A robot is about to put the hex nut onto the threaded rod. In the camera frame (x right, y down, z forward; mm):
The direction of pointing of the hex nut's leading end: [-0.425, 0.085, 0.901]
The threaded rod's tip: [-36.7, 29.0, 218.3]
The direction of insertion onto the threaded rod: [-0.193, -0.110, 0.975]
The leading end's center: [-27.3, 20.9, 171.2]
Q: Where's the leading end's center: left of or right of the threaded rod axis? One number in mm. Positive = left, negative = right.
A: -0.4

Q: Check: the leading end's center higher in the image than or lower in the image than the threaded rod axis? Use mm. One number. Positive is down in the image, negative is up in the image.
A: -13.4

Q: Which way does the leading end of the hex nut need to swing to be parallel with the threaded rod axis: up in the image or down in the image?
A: Up

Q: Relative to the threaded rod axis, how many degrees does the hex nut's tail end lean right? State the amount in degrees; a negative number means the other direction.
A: 14
